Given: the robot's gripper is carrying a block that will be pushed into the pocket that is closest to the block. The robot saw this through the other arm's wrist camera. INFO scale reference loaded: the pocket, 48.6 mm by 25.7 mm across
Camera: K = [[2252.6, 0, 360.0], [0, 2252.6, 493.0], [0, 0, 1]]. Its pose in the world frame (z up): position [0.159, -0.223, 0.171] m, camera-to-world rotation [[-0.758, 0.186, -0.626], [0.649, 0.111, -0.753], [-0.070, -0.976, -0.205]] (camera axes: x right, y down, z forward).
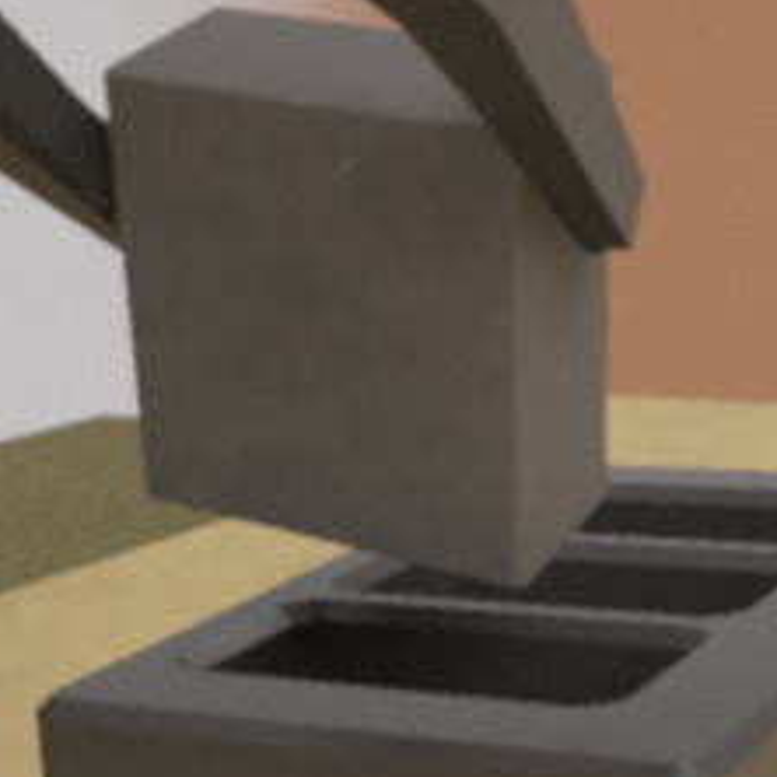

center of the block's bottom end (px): (374, 495)
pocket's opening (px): (437, 647)
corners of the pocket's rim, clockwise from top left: (178, 662), (303, 601), (700, 631), (601, 703)
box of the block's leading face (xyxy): [141, 411, 610, 592]
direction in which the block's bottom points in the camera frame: [0.04, 0.87, 0.50]
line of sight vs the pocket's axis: 74°
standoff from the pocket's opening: 16.2 mm
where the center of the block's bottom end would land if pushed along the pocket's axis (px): (385, 644)
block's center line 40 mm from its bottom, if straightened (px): (347, 109)

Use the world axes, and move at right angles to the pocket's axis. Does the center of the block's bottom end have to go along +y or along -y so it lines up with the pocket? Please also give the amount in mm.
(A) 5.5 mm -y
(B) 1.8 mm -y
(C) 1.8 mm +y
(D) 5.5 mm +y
D

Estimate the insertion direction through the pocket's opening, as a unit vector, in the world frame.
[0.00, 0.00, -1.00]

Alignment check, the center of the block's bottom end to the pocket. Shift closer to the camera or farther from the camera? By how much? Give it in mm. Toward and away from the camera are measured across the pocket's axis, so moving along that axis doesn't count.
closer, 2.5 mm

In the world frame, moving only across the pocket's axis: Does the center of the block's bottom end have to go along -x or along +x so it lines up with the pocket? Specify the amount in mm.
-x, 2.5 mm

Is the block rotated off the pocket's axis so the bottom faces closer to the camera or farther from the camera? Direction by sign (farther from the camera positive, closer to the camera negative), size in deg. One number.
18

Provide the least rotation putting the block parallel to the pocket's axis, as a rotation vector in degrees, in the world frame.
[15, -11, 0]

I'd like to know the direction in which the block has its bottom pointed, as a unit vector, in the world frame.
[-0.18, -0.25, -0.95]

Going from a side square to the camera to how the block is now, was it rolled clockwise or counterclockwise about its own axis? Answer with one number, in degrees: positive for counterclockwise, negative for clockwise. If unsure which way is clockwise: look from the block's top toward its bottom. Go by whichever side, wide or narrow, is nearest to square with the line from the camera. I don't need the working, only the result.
-30

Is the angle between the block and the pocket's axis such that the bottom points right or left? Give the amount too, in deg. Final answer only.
left, 1°

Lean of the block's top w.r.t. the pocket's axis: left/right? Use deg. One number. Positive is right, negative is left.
1
